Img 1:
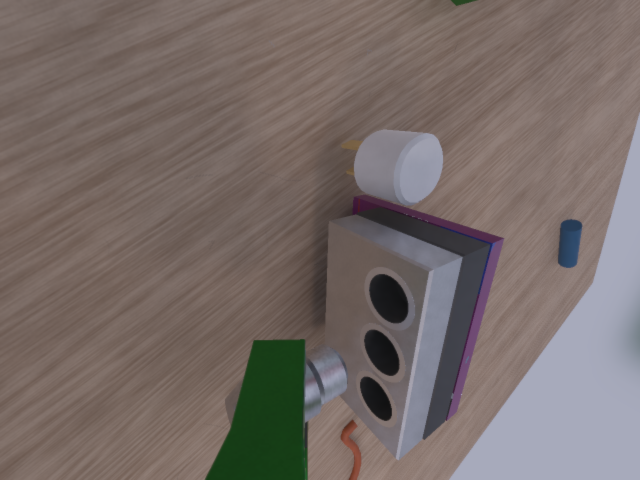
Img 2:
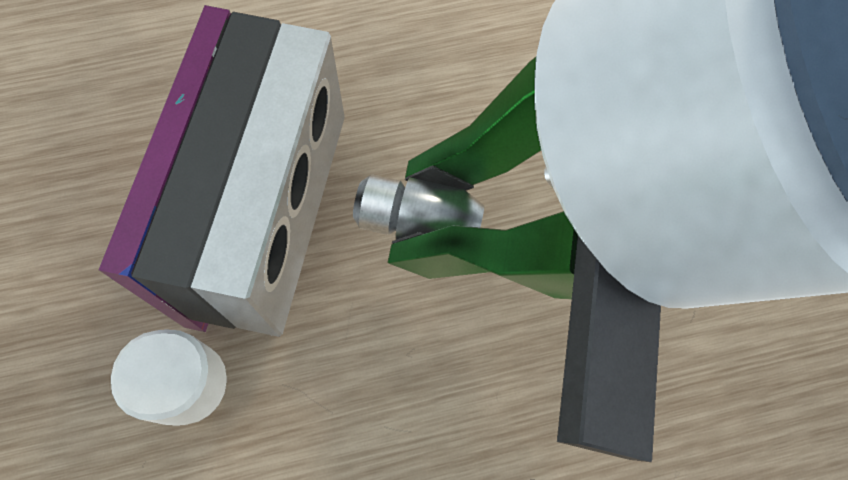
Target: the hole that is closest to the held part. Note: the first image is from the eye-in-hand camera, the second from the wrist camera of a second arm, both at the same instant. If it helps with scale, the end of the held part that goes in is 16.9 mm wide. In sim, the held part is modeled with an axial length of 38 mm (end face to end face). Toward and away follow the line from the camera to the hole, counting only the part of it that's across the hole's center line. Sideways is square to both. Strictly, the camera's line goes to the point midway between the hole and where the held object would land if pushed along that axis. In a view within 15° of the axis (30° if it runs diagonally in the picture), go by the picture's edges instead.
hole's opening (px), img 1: [380, 352]
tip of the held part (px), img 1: [336, 365]
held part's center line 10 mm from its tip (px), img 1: [313, 377]
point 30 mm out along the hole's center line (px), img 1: [314, 391]
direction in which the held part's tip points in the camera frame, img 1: [0.82, -0.20, 0.53]
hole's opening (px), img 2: [299, 181]
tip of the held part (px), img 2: [358, 199]
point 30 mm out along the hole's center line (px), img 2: [397, 201]
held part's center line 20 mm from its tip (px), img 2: [422, 213]
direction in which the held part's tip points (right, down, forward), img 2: [-0.97, -0.22, 0.05]
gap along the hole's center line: 18 mm
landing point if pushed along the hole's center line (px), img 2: [301, 188]
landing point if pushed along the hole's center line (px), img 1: [373, 344]
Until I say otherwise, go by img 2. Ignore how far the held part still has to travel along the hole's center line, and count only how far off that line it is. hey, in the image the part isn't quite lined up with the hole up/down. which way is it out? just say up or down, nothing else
down
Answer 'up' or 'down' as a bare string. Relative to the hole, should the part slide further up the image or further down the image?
up
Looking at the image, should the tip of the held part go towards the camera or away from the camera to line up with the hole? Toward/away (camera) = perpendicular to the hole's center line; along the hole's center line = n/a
towards
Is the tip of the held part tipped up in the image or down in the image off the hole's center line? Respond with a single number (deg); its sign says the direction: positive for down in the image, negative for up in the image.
-1
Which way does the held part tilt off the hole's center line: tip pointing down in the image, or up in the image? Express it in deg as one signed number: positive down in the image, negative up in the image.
-1
